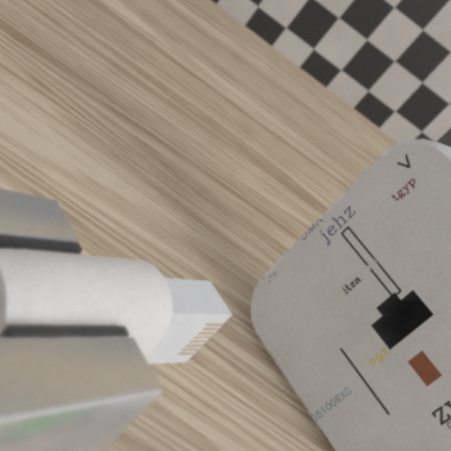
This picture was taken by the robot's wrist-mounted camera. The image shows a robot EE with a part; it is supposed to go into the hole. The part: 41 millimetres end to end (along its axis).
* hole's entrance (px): [401, 320]
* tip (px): [198, 322]
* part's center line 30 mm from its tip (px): [43, 320]
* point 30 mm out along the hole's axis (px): [324, 318]
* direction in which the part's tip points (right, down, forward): [0.76, 0.00, 0.65]
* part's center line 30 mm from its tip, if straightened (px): [43, 320]
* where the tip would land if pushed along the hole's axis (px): [399, 324]
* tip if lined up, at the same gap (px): [201, 315]

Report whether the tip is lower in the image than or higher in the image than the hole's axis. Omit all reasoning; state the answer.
lower

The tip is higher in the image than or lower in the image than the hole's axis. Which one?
lower
